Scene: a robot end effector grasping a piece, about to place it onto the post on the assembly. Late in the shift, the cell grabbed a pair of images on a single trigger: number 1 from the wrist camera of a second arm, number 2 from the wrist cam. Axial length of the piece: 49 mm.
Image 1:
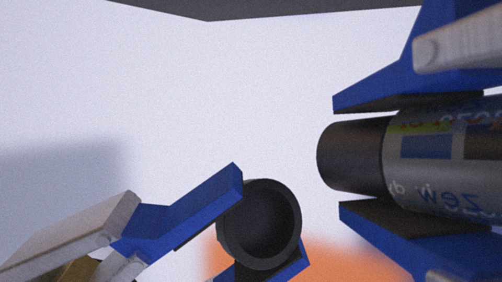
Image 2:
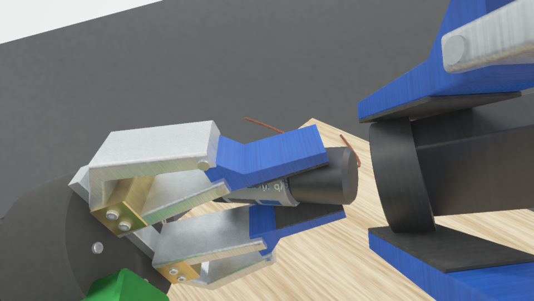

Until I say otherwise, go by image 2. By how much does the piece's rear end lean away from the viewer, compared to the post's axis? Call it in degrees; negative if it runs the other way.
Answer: -1
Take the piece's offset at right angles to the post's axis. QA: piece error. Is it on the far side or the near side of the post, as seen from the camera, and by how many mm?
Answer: Near side, 33.3 mm
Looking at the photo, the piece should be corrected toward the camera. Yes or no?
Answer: No
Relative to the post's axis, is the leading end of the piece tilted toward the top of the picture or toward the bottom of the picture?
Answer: down
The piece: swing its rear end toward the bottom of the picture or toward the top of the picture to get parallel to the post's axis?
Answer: down
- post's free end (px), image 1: (337, 155)
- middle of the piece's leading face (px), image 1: (265, 222)
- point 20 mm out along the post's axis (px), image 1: (301, 155)
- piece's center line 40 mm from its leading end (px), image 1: (230, 213)
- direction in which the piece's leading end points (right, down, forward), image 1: [0.41, -0.15, -0.90]
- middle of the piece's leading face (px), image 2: (383, 176)
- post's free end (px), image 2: (353, 175)
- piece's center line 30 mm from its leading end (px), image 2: (504, 157)
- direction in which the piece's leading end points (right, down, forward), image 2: [-0.85, 0.21, 0.48]
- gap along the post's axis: 16.2 mm
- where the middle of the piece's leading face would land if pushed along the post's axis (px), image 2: (332, 176)
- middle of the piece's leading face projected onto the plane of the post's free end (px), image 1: (293, 234)
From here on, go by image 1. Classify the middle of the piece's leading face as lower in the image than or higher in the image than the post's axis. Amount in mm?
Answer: lower, 29.6 mm
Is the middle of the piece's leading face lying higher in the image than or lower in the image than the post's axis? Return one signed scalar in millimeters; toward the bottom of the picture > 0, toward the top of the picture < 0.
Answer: +29.6
